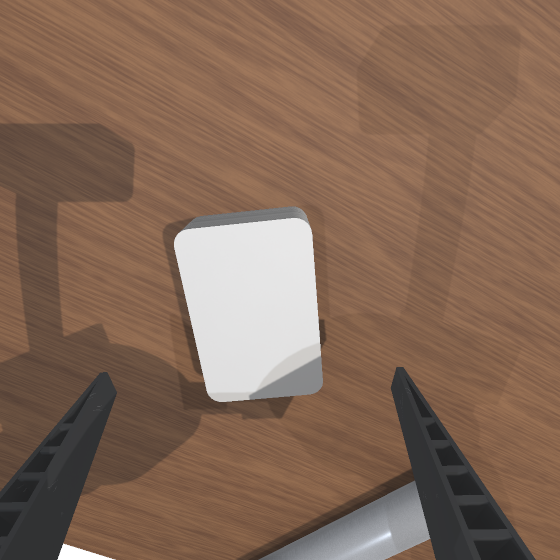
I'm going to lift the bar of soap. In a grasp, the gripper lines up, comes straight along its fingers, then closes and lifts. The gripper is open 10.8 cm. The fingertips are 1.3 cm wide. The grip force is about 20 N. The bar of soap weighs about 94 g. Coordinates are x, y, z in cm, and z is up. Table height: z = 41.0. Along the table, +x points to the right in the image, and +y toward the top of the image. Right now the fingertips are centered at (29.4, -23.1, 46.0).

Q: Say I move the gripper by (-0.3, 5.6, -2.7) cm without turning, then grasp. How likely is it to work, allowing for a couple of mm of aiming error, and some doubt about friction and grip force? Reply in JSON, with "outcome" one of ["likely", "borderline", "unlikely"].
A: {"outcome": "borderline"}

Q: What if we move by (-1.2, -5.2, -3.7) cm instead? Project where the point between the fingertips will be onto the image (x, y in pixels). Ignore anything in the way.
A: (238, 415)
